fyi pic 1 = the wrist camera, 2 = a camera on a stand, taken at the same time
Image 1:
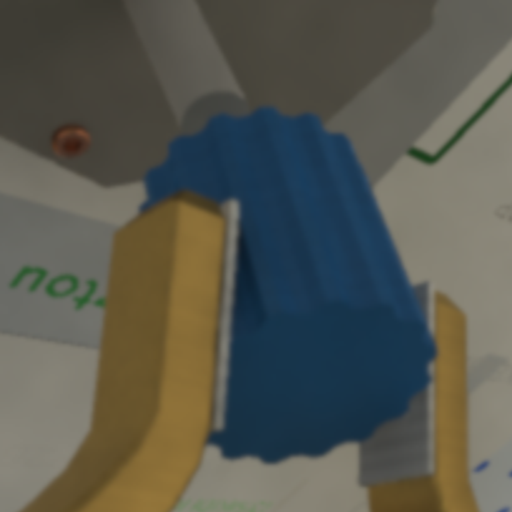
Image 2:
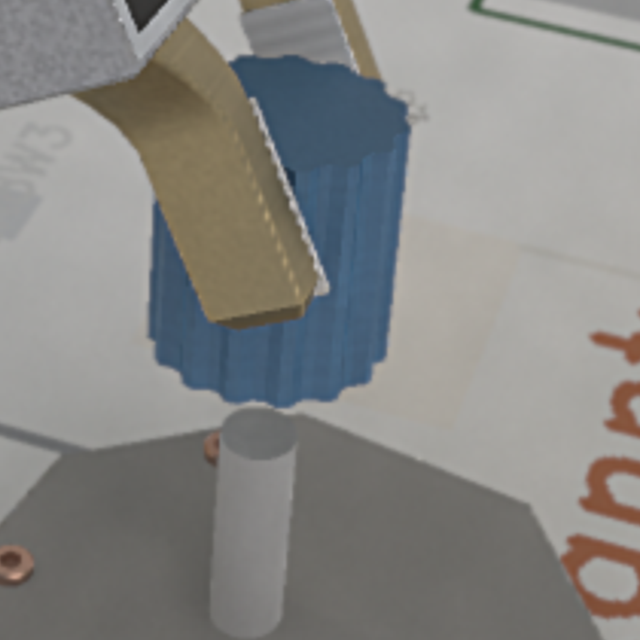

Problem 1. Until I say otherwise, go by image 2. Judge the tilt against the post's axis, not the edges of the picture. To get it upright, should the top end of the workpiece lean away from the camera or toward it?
toward
